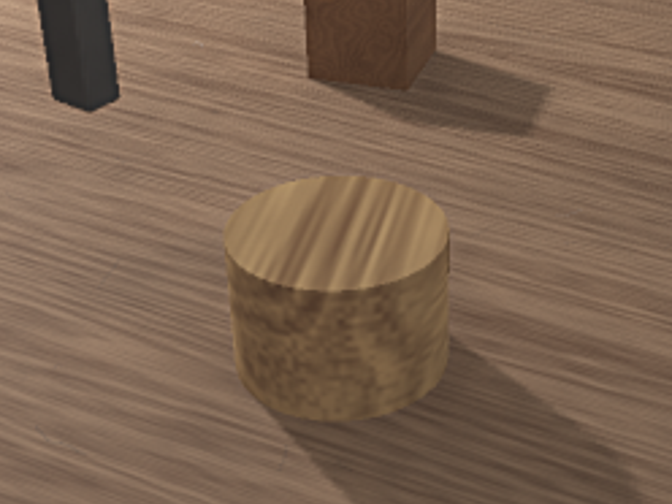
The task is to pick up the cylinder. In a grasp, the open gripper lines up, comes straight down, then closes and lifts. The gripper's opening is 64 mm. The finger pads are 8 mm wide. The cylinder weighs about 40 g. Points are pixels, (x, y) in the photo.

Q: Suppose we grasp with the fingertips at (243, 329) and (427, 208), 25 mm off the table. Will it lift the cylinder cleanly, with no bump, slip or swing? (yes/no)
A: yes
